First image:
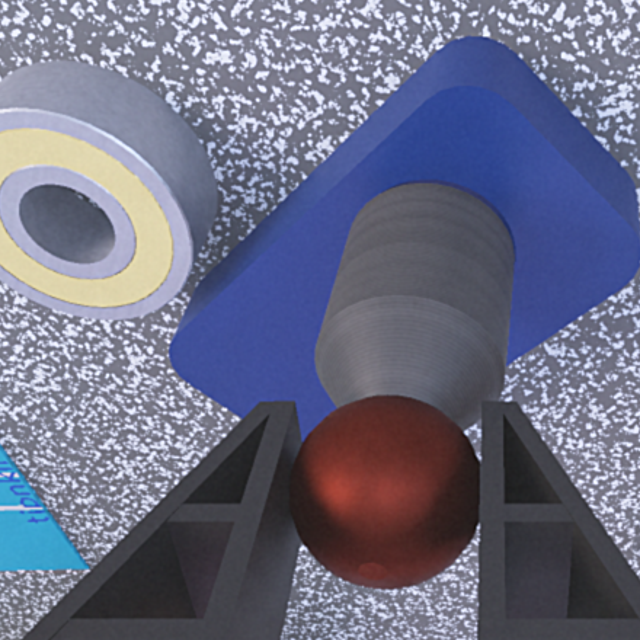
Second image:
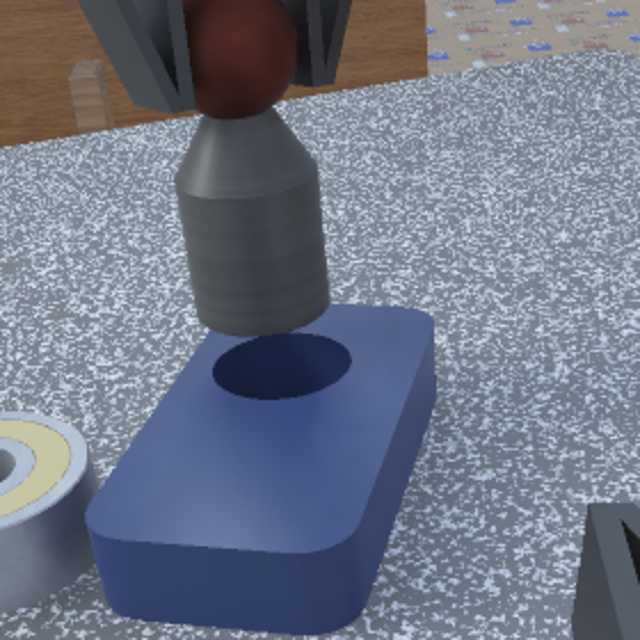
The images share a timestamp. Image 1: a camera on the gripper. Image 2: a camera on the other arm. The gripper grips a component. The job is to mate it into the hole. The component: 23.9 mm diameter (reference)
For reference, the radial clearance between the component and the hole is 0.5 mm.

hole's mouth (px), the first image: (434, 251)
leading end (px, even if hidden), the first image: (431, 254)
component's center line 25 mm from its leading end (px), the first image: (409, 374)
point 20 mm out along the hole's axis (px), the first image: (420, 336)
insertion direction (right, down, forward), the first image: [0.06, -0.73, 0.69]
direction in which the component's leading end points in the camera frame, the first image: [0.06, -0.73, 0.68]
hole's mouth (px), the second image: (281, 364)
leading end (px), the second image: (263, 307)
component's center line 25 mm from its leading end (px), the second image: (245, 168)
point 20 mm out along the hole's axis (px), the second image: (269, 259)
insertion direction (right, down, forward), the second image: [0.07, 0.80, 0.59]
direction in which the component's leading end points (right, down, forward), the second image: [0.07, 0.80, 0.60]
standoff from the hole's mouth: 8.9 mm
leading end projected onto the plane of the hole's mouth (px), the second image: (269, 352)
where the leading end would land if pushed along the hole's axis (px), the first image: (437, 219)
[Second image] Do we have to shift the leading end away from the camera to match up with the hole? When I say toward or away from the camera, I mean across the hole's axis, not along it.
no
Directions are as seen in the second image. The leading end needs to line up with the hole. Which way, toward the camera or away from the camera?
toward
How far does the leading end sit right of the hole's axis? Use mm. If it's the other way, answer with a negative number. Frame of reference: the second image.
-2.0
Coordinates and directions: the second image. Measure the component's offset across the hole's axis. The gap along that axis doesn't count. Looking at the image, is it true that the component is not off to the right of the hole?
Yes
